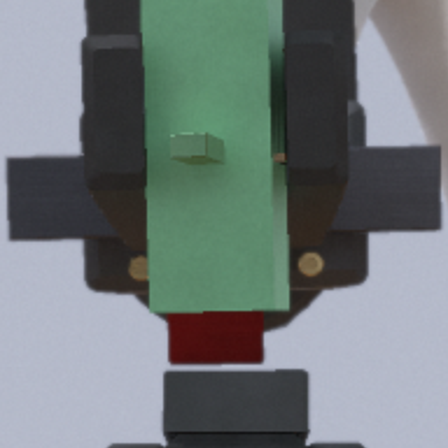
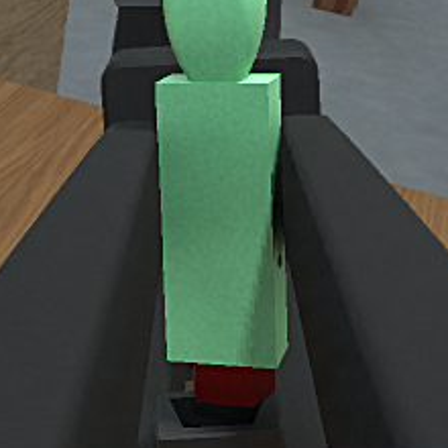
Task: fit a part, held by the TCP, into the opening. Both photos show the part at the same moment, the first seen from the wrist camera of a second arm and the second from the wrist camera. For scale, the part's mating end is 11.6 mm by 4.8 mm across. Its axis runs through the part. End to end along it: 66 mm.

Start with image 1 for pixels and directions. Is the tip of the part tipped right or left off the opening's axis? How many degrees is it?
Right, 1°
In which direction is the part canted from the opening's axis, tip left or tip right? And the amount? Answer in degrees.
Right, 1°
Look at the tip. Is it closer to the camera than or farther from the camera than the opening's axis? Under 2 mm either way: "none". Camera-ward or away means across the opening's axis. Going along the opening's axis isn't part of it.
none
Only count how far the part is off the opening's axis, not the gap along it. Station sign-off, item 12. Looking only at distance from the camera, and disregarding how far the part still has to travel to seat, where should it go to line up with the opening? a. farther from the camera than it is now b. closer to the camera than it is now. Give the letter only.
a
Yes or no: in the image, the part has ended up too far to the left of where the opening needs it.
Yes
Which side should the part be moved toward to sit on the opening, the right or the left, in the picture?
right
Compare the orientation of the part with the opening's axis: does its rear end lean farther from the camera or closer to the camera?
Closer
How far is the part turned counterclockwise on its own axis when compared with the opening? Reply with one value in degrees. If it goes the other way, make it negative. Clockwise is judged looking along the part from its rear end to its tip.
-15
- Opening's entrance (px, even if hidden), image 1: (236, 377)
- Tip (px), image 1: (221, 364)
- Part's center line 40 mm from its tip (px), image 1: (212, 22)
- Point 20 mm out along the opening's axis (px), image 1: (235, 216)
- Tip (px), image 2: (229, 397)
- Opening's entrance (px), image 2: (218, 410)
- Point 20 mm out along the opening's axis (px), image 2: (209, 286)
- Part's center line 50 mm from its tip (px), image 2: (216, 33)
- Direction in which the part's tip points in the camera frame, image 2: [0.04, 0.99, 0.12]
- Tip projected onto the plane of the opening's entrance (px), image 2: (230, 406)
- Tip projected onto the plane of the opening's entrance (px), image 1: (221, 375)
